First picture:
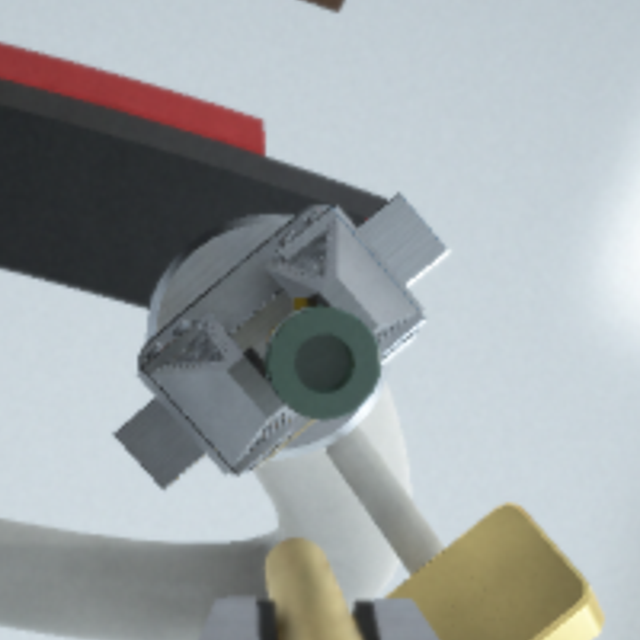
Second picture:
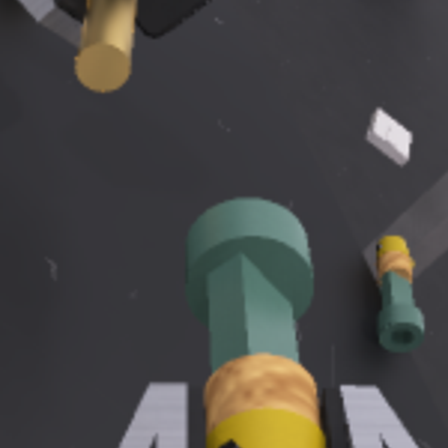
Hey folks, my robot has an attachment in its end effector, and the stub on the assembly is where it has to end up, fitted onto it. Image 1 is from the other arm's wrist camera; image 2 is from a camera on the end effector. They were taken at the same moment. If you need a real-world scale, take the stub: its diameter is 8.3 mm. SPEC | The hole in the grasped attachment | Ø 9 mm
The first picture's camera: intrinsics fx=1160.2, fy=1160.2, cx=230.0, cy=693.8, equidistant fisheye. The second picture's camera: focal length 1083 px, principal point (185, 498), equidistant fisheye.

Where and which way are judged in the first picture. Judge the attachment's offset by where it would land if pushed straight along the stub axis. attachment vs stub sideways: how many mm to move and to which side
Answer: 5.7 mm, left
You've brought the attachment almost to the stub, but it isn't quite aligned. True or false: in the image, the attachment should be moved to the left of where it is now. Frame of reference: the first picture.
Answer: True
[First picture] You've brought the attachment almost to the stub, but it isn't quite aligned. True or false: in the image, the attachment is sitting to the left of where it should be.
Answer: False
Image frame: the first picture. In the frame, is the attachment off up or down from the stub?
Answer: up
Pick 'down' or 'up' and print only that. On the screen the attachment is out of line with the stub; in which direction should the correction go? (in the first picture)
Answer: down
